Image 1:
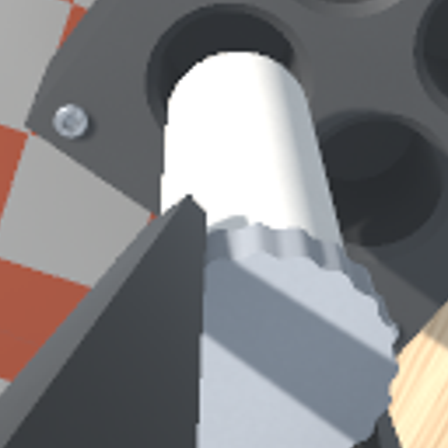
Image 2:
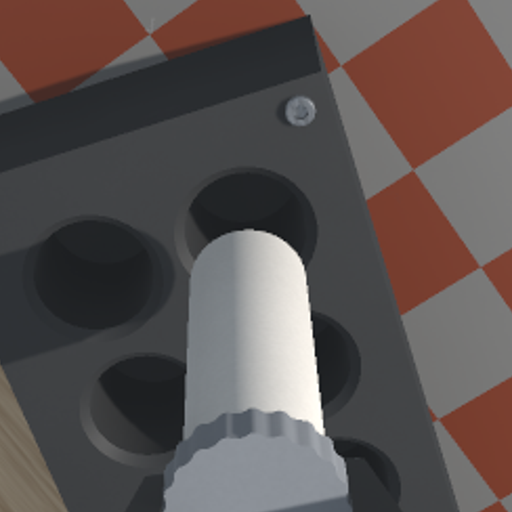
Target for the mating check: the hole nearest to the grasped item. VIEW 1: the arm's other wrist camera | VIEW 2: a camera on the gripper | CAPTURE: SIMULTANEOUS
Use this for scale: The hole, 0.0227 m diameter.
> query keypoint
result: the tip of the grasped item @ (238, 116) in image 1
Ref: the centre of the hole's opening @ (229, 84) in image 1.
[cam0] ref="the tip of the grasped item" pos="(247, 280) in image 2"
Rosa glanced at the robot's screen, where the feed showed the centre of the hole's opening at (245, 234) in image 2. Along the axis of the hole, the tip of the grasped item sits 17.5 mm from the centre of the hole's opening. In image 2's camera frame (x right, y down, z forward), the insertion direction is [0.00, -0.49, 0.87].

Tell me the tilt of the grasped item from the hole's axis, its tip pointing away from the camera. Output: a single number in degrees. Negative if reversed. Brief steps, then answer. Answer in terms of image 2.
If it were straight, the grasped item would be seen about 26° from end-on
It's seen about 26° from end-on
Its rear end leans 26 - 26 = 0°
Final answer: 0

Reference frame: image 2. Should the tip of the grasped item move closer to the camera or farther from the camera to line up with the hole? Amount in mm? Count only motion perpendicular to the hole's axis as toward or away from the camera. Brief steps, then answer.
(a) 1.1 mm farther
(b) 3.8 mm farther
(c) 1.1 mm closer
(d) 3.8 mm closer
Image 2: tip at (247, 280), hole at (245, 234)
Image 1: tip at (238, 116), hole at (229, 84)
Let g be the gap along the axis, d the offset away from image 2's camera, and s the offset to the right in image 2
s ≈ 0.0 mm
In image 2 it looks 8.1 mm out along the axis: 0.41 g + 0.91 d = 8.1
In image 1 it looks 4.8 mm out along the axis: 0.31 g - 0.52 d - 0.79 s = 4.8
Solving: g = 17.3 mm, d = 1.1 mm
Final answer: c
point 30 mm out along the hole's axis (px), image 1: (234, 151)
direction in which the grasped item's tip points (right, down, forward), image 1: [-0.05, -0.28, 0.96]
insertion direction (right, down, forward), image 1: [-0.05, -0.28, 0.96]
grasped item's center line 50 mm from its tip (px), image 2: (253, 430)
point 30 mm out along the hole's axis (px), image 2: (249, 307)
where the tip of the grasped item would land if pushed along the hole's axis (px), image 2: (246, 239)
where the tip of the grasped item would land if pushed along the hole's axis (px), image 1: (234, 80)

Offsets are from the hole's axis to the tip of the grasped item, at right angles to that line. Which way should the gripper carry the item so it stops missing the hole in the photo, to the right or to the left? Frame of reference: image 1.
It should carry it to the left.
